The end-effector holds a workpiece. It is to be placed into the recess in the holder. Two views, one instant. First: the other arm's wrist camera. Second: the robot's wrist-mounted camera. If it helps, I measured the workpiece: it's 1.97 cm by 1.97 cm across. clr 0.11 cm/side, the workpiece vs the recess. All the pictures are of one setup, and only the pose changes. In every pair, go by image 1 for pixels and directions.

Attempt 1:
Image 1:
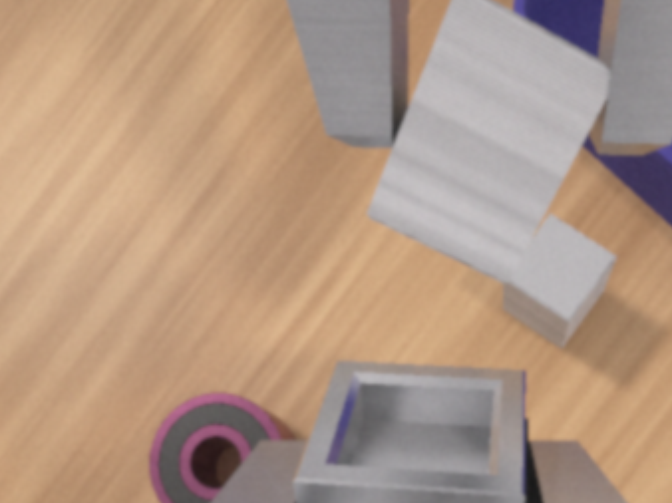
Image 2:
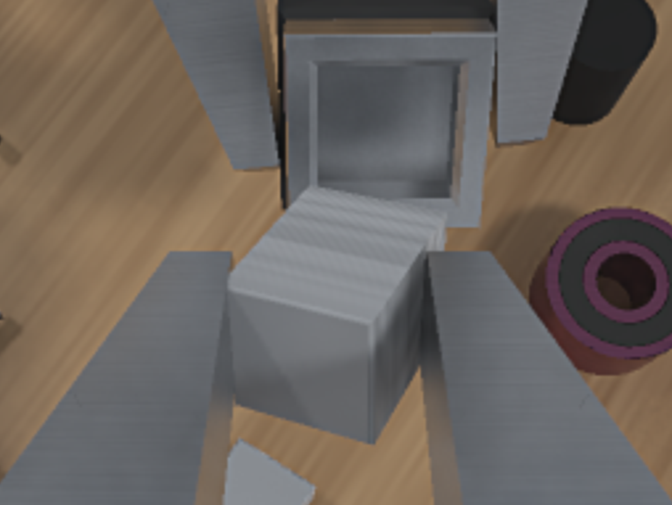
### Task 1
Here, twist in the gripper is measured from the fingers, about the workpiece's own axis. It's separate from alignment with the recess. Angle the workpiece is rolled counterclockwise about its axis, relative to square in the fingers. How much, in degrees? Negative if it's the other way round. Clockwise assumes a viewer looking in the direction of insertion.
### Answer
+1.6

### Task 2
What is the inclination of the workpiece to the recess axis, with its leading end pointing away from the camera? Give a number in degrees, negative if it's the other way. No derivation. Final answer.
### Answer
-5.3

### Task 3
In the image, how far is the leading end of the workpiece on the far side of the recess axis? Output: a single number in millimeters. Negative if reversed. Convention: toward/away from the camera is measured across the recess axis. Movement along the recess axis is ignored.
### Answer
+8.2

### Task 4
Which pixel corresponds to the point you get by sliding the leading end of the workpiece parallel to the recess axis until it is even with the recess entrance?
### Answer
(439, 389)

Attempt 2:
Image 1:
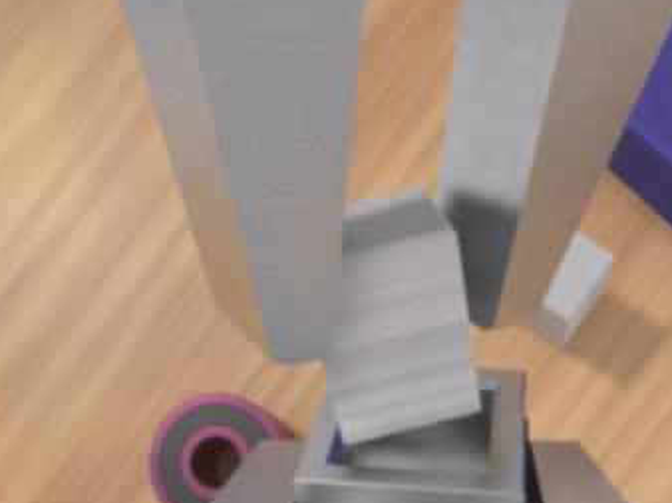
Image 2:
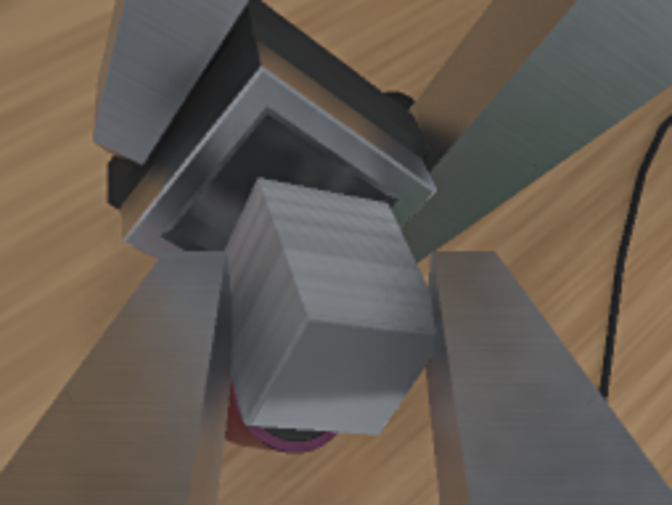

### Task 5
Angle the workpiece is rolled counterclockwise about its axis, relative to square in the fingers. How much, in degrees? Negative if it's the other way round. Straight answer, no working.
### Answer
-24.9

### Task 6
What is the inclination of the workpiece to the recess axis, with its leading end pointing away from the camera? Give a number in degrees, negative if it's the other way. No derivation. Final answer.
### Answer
-3.2

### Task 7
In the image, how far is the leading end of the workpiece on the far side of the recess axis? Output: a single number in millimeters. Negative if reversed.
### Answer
+1.2

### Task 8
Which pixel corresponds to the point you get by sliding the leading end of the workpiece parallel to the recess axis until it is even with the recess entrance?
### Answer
(402, 414)

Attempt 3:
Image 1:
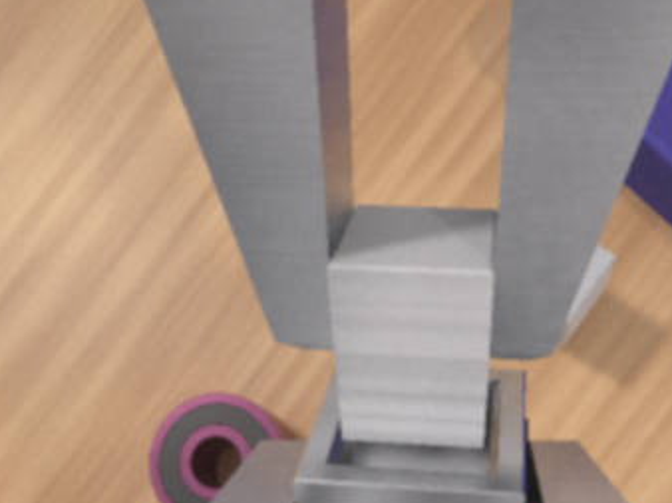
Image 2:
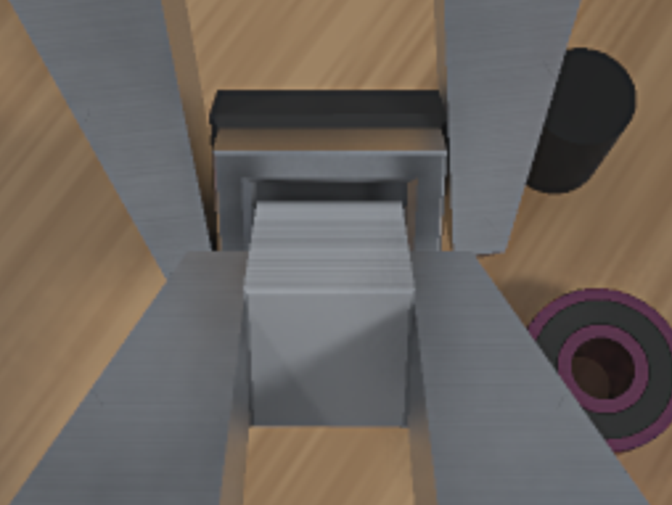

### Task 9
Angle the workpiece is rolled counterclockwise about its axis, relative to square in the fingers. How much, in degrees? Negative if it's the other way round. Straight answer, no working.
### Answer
0.0

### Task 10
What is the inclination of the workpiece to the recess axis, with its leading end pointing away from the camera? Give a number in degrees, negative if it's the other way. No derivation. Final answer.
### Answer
0.0

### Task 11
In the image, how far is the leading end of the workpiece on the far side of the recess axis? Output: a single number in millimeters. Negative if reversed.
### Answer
0.0

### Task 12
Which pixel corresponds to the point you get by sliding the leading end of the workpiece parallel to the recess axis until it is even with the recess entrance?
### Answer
(419, 419)
